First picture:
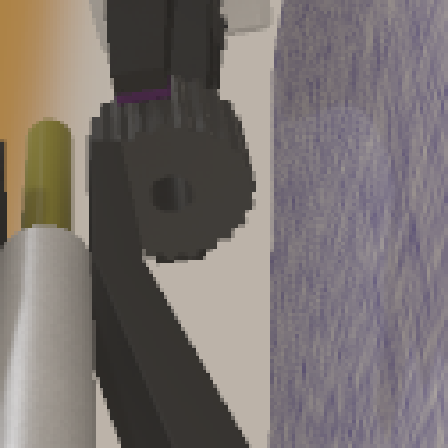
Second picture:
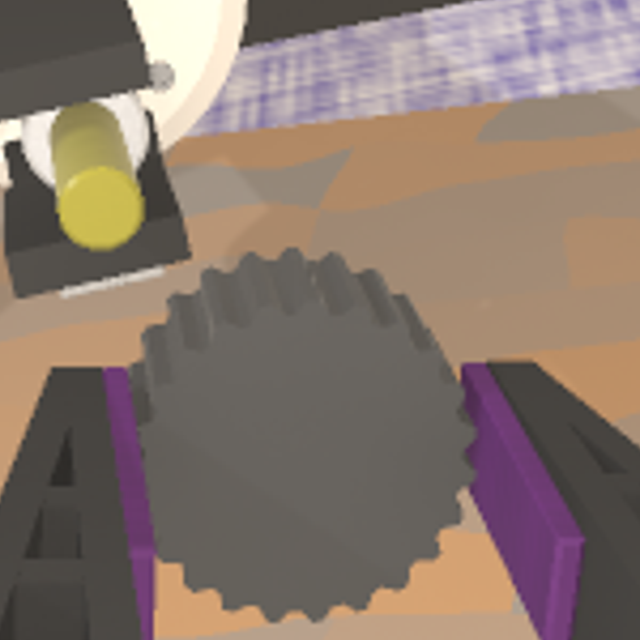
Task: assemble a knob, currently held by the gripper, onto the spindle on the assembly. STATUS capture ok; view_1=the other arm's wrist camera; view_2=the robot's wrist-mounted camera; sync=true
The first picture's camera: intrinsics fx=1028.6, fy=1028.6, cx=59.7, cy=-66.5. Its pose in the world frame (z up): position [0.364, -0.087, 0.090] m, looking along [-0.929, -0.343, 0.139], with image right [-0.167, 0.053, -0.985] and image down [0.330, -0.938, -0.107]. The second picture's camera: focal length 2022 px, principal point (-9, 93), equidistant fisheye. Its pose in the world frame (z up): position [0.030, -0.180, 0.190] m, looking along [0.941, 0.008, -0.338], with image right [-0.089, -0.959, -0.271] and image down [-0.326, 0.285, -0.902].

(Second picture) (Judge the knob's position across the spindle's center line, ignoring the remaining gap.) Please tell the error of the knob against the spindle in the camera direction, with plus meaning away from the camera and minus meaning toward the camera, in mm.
+23.7 mm

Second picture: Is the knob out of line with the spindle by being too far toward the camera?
No

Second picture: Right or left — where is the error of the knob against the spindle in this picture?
Right

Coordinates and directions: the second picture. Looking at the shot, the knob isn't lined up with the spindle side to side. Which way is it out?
Right
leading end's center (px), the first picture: (171, 194)
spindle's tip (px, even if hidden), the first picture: (49, 136)
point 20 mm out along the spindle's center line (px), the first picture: (51, 79)
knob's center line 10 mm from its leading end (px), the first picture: (167, 161)
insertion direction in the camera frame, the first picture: [-0.01, 0.39, -0.92]
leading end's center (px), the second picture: (284, 401)
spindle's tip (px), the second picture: (101, 210)
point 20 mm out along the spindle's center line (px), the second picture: (114, 268)
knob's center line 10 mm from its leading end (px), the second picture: (296, 440)
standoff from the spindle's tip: 0.9 mm
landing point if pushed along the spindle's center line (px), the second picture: (283, 398)
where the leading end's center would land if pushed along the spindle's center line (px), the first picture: (172, 197)
